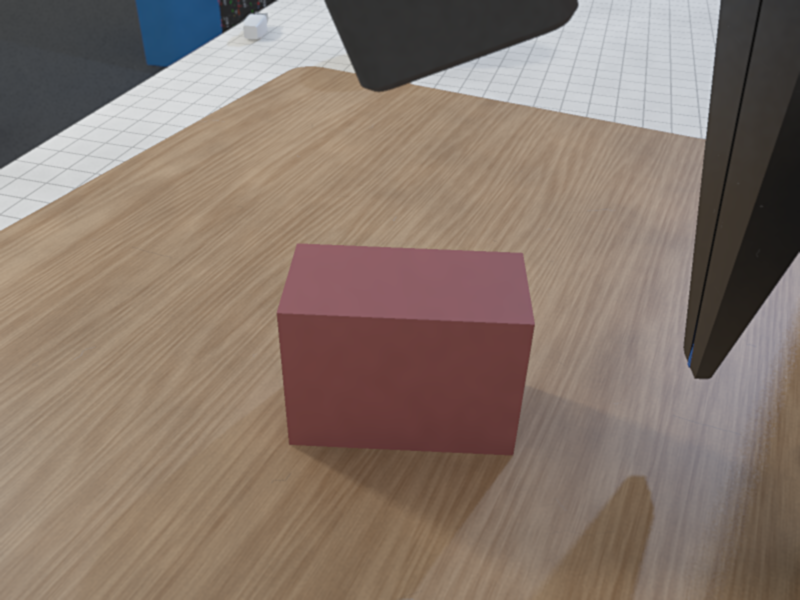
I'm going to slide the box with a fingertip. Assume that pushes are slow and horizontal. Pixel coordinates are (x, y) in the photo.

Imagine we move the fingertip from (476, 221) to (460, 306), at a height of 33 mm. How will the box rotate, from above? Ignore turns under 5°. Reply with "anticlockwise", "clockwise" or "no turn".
clockwise
